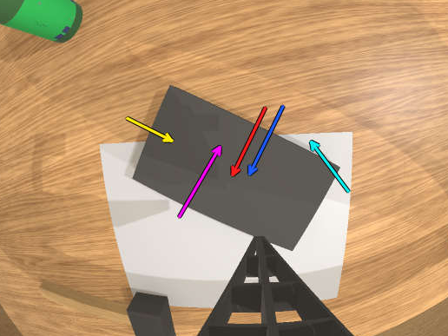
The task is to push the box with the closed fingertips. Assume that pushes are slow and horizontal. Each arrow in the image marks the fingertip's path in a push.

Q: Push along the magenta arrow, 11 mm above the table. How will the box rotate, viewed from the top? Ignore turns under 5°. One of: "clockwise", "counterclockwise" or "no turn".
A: clockwise
